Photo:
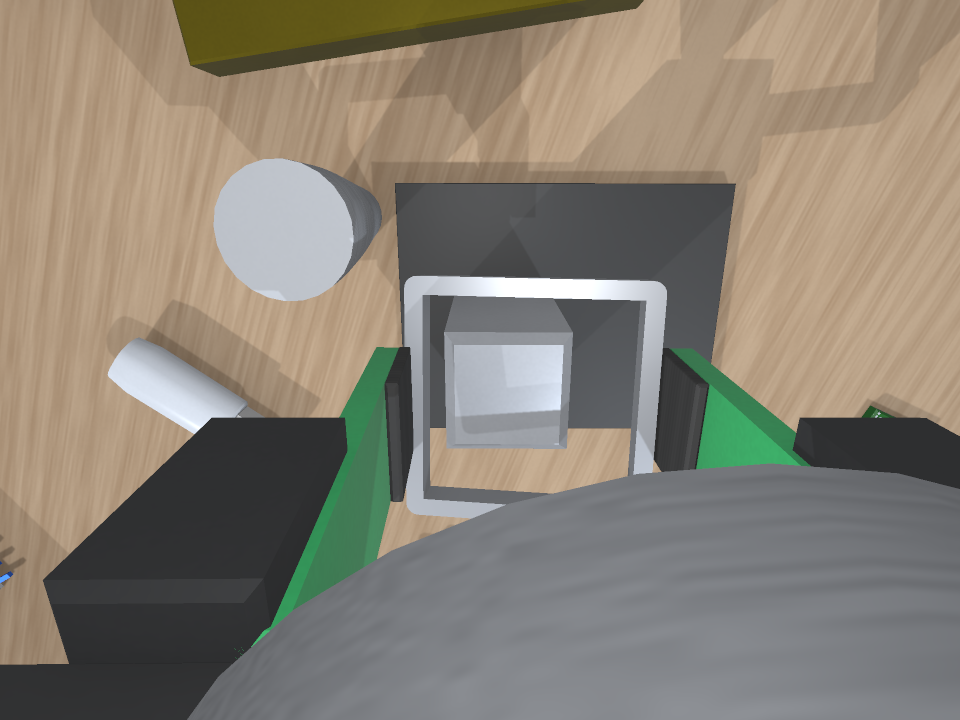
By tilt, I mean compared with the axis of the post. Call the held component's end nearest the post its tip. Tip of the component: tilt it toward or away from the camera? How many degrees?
Toward, 8.1°
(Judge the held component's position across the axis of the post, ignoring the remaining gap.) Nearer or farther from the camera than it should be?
nearer
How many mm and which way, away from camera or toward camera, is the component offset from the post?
2.5 mm toward the camera.
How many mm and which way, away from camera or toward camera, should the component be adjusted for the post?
2.5 mm away from the camera.
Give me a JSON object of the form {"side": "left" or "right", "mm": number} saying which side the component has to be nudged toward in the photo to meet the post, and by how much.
{"side": "left", "mm": 4.1}
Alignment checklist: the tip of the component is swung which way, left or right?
right
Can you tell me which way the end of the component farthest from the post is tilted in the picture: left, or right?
Left
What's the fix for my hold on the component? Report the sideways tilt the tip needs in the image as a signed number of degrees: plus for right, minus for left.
-5.3°
